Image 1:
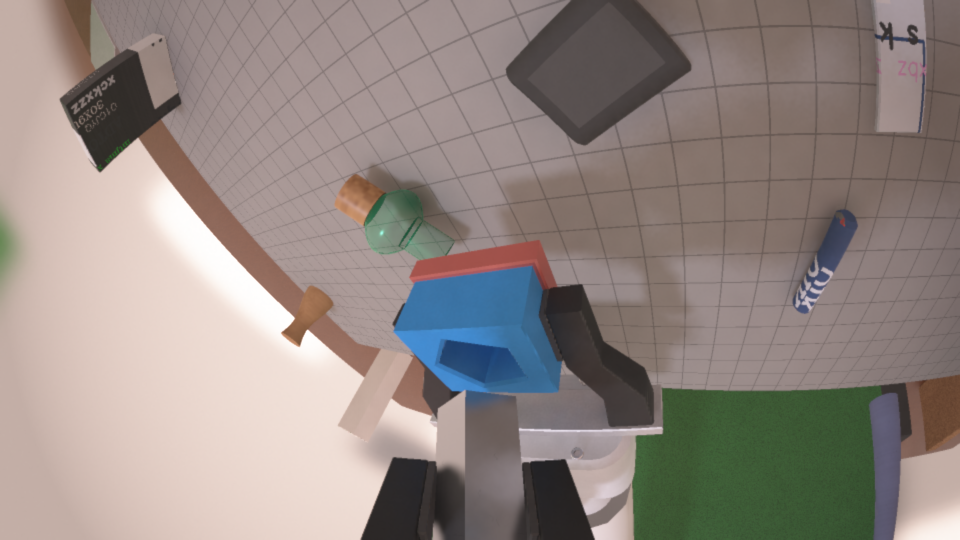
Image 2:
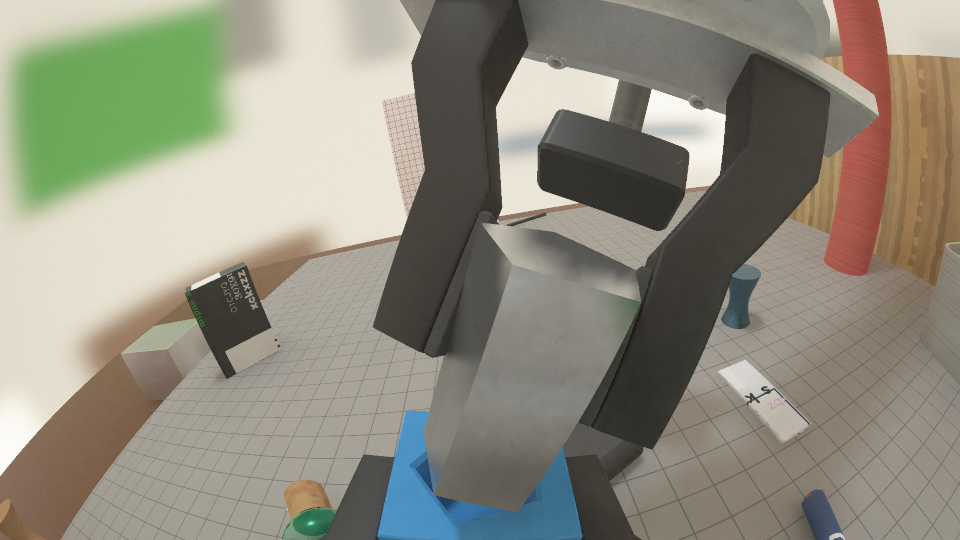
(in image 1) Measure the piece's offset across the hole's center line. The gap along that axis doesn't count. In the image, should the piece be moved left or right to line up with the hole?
Left
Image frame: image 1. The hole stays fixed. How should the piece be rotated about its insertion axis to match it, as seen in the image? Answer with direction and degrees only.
counterclockwise 23 degrees
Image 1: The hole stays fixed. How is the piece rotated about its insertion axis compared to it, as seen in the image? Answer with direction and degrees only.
clockwise 23 degrees
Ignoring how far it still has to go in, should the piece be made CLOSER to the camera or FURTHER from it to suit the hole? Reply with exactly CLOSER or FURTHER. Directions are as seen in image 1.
CLOSER
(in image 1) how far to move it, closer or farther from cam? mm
closer, 4.9 mm
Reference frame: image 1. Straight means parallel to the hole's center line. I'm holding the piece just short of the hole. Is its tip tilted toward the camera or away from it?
Away from the camera.
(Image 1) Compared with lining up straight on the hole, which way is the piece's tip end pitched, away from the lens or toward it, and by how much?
Away from the lens, 8°
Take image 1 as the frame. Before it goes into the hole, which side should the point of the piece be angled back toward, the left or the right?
It should be angled back toward the right.
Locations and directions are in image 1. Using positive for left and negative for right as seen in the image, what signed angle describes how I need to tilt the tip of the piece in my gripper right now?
-13°
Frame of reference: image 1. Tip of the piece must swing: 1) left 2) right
2
